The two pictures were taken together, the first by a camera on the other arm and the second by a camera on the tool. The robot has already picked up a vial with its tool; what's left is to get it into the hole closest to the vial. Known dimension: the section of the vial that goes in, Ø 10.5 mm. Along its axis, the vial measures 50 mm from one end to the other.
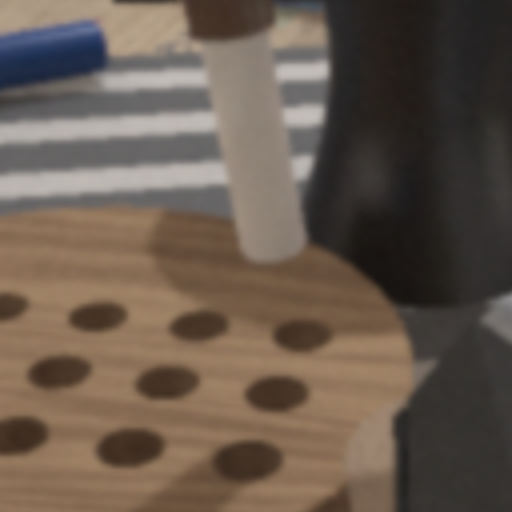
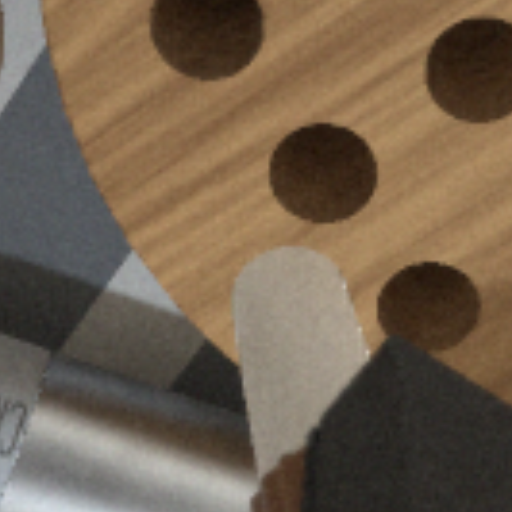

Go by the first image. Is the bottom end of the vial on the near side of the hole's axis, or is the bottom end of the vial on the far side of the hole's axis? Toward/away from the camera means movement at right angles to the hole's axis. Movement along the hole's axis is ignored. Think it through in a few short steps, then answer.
The first image: tip at (274,249), hole at (277,393)
The second image: tip at (288,296), hole at (323,174)
Let g be the gap along the axis, d the offset away from the first image's camera, and s the offset to the right in the first image
s ≈ 0.7 mm
In the first image it looks 23.3 mm out along the axis: 0.83 g + 0.55 d = 23.3
In the second image it looks -3.0 mm across the axis (right is positive): 0.78 d - 0.62 s = -3.0
Solving: g = 30.3 mm, d = -3.3 mm
=> Near side
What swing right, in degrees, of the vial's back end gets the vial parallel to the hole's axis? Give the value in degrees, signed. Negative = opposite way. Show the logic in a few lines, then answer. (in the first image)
Tip at (274,249)
30 mm back along its center line: (240,68)
If it were straight, that would be at (266,70)
The difference has a component of 26.0 px left
At about 6.7 px/mm, that's 26.0 / 6.7 = 3.9 mm
Its back end leans asin(3.9 / 30) = 7° that way, so its tip points right
=> 7
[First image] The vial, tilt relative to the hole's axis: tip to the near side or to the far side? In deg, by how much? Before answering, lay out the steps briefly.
If it were straight, the vial would be seen about 63° from end-on
It's seen about 66° from end-on
Its back end leans 66 - 63 = 3° to the far side, so its tip points to the near side
=> Near side, 3°
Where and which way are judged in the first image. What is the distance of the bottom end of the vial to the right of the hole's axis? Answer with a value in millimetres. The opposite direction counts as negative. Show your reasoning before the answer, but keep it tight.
Tip at (274,249), hole at (277,393)
Gap along the axis ≈ 30.0 mm
Pushed straight in, it lands at (281,403)
Its miss has a component of 4.3 px right
Scale that way ≈ 5.74 px/mm
Offset = 4.3 / 5.74 = 0.7 mm
=> 0.7
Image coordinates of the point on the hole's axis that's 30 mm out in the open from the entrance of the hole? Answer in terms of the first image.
(269,240)
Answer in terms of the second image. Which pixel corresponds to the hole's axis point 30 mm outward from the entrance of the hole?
(321,310)
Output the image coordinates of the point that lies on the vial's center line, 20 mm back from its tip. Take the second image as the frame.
(315,403)
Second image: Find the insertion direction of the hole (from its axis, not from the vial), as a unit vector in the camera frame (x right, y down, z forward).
[-0.04, -0.48, 0.88]
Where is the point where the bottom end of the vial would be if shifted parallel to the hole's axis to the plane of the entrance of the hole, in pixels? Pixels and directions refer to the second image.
(295,161)
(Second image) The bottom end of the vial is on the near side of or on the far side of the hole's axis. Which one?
Near side
